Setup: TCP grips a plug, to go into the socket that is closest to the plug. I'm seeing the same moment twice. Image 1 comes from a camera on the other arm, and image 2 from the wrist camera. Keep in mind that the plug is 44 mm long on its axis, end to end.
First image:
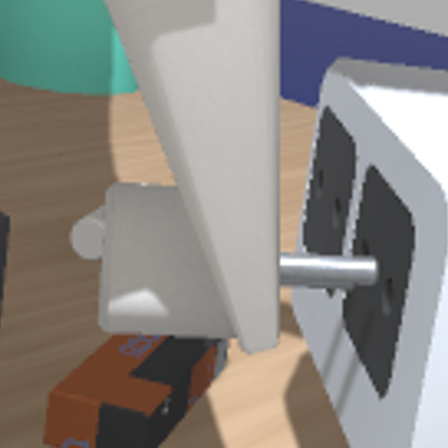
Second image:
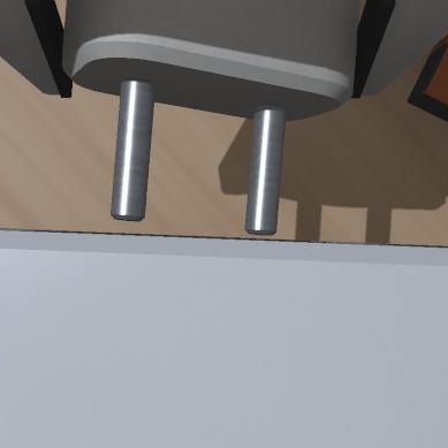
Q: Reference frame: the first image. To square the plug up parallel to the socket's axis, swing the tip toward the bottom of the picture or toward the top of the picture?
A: down
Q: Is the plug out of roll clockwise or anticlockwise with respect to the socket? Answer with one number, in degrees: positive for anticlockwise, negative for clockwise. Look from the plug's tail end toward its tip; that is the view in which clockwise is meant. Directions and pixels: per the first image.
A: 23
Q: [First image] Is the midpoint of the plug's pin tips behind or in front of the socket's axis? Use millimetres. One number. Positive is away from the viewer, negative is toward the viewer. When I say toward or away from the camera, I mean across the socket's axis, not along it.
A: 2
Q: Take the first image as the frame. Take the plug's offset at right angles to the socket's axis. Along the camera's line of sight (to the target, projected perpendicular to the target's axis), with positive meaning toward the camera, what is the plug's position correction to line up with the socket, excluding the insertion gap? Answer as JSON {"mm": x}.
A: {"mm": 2}
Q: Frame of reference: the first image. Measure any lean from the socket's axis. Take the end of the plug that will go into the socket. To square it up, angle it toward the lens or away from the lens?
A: Away from the lens
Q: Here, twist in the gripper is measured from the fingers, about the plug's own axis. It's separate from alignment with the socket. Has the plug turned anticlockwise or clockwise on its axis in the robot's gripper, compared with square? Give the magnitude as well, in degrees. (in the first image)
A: anticlockwise, 23°
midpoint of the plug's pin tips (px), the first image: (365, 274)
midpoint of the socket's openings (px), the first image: (375, 276)
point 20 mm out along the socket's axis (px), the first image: (257, 265)
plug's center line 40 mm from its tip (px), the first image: (126, 261)
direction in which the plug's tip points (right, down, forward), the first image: [0.99, 0.06, 0.14]
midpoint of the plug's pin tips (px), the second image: (196, 227)
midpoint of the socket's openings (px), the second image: (180, 236)
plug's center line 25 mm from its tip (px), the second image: (211, 38)
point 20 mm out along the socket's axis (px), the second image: (185, 82)
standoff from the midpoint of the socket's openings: 1 mm
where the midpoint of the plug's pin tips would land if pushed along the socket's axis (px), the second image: (196, 236)
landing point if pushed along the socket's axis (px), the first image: (371, 275)
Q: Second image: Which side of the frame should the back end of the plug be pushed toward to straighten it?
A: Left
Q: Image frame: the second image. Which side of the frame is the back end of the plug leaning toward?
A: Right
